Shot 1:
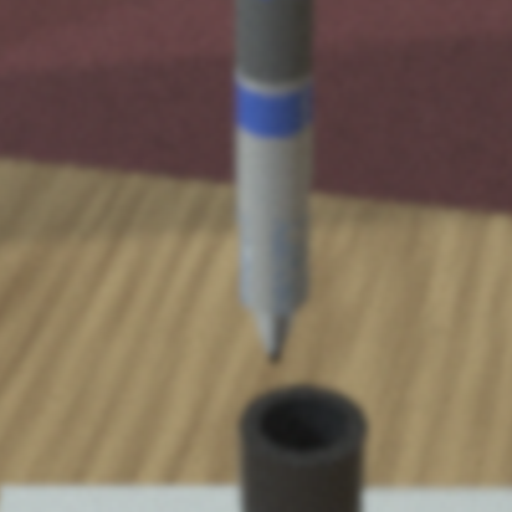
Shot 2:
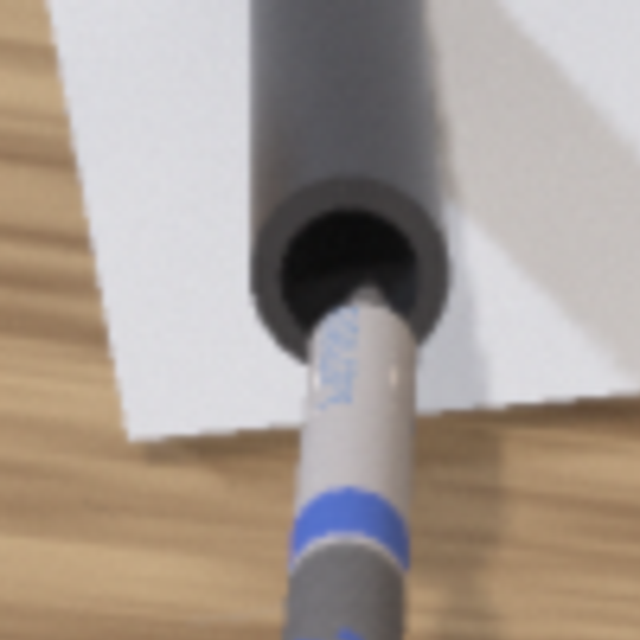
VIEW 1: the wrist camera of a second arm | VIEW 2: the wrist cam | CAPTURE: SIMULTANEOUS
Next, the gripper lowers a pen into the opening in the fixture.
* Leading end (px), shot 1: [274, 363]
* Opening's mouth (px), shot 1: [303, 423]
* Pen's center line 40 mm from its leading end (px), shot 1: [274, 63]
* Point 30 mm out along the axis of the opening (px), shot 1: [307, 208]
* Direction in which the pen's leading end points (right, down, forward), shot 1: [0.04, 0.71, 0.70]
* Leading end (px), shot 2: [369, 284]
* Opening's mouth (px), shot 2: [350, 279]
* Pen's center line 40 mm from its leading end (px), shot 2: [346, 598]
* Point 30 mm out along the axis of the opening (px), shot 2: [360, 495]
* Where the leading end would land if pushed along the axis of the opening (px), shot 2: [366, 232]
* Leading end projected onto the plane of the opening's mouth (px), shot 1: [274, 415]
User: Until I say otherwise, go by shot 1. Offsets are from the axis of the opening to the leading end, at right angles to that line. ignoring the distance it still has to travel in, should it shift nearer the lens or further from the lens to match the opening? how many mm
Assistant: nearer the lens, 1.6 mm
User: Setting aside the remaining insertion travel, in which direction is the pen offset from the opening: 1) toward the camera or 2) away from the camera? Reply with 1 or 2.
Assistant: 2
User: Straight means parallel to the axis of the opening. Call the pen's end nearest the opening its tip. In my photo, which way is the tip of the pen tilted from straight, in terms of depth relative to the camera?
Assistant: Away from the camera
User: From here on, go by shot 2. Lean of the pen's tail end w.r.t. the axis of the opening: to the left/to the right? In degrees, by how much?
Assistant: Left, 4°
